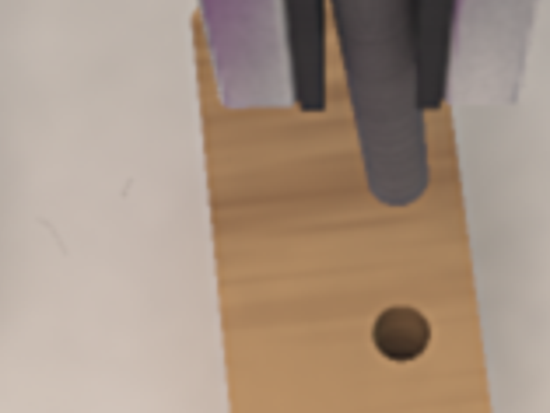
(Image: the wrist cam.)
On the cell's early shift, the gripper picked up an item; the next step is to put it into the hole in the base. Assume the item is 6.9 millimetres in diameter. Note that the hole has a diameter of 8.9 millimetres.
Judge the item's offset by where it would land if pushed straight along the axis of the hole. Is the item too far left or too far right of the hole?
left

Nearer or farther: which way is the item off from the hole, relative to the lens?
Farther

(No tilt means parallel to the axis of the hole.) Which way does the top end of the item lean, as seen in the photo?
Left
